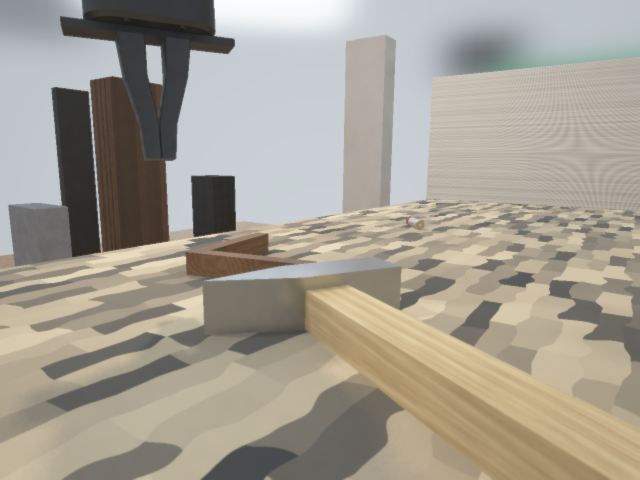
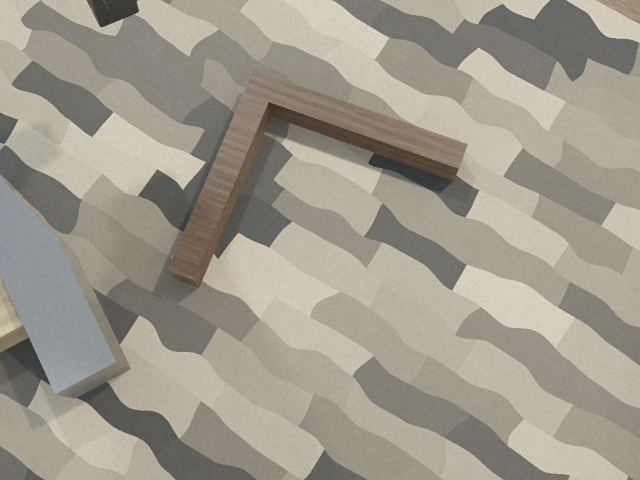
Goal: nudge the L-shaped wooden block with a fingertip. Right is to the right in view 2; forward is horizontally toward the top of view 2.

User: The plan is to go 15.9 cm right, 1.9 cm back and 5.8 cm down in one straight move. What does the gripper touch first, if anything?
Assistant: Nothing
